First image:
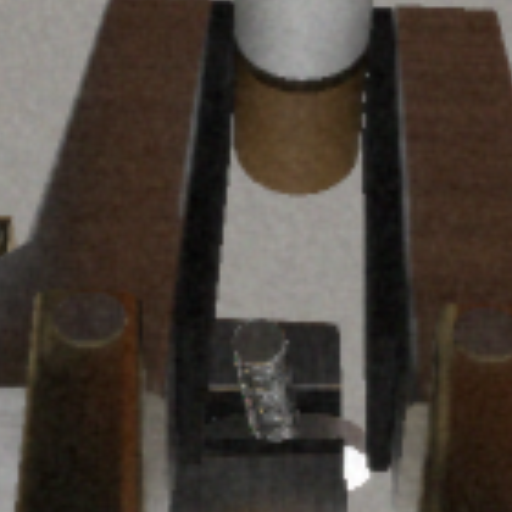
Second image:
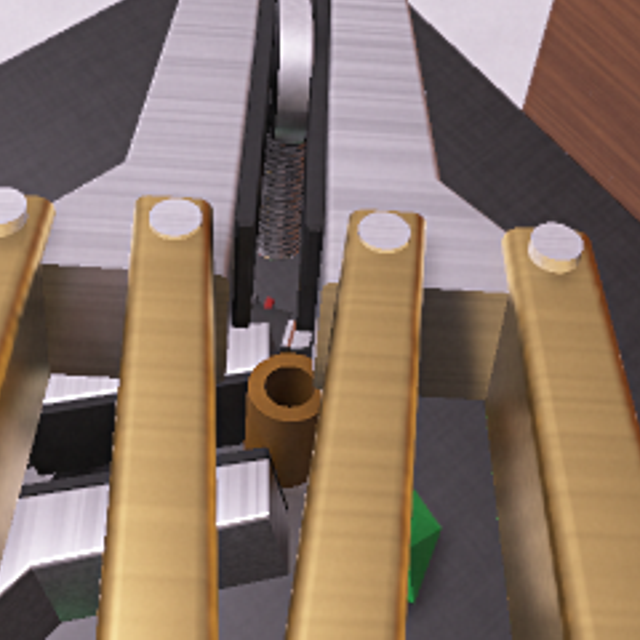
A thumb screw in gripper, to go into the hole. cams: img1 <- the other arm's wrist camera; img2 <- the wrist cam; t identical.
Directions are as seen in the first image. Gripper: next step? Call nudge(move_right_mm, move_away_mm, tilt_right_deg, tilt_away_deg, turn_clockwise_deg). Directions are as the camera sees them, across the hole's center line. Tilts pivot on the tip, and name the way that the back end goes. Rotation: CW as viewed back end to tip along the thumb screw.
nudge(3.2, 3.3, -6, -1, 0)
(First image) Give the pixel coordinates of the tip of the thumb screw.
(258, 341)
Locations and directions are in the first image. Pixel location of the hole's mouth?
(297, 144)
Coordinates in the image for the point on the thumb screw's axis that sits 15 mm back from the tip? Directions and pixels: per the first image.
(272, 408)
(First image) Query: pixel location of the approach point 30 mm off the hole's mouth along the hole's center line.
(290, 314)
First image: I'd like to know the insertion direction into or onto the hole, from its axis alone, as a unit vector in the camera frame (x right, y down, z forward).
[0.05, -0.64, -0.76]
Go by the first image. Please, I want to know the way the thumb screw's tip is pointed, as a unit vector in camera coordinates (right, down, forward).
[-0.06, -0.63, -0.77]
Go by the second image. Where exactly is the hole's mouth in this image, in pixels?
(289, 386)
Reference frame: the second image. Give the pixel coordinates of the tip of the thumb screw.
(276, 246)
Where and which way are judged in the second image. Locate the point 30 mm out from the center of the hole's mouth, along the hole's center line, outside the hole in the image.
(302, 229)
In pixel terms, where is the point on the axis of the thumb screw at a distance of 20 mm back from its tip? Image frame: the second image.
(287, 109)
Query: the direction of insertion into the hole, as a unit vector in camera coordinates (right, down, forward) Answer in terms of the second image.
[-0.08, 0.84, 0.54]
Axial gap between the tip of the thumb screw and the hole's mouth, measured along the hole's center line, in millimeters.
30.1 mm
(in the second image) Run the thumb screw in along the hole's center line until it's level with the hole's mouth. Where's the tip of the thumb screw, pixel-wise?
(265, 404)
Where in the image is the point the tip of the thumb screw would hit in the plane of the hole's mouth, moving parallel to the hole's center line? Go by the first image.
(261, 171)
